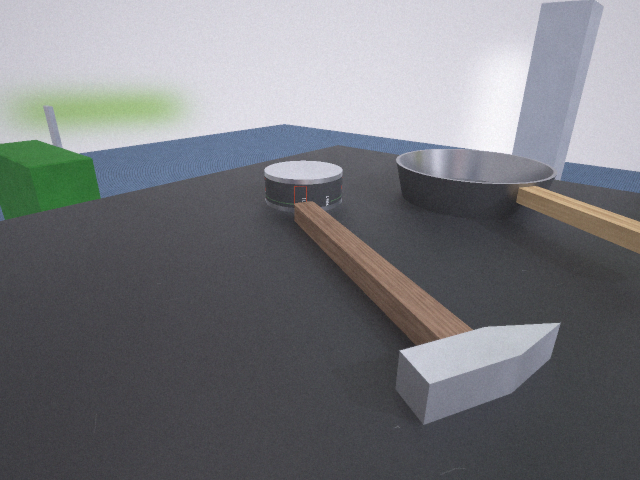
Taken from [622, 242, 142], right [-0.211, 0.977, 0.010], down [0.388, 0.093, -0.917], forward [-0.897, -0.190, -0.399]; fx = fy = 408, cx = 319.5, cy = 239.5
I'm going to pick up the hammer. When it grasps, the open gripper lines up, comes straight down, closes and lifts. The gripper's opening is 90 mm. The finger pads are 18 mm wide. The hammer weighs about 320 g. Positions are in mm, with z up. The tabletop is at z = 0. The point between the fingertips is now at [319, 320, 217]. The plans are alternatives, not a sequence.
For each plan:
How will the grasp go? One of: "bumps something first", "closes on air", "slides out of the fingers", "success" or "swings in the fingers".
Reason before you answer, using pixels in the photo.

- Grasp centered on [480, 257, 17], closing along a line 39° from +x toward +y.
Open fingertips: [364, 326] and [509, 468]
Their height above the table: 17 mm
Way in: clear.
The fingers overlap it by 6 mm from their tips.
Width at the pads: 22 mm
Once gripped, the pads press on it head-on.
Weight: about 320 g
Center of mass: [449, 343], 38 mm horizontally from the middle of where it's gripped
The pads can hold that.
Answer: success

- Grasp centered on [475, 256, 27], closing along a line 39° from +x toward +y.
Open fingertips: [363, 303] and [508, 432]
Their height above the table: 27 mm
Way in: clear.
Between the pads: nothing. They close 5 mm short of it.
Answer: closes on air

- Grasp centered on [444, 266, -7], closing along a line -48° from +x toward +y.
Open fingertips: [363, 405] and [491, 346]
Their height above the table: -7 mm
Way in: a finger hits the table at [374, 408].
Answer: bumps something first
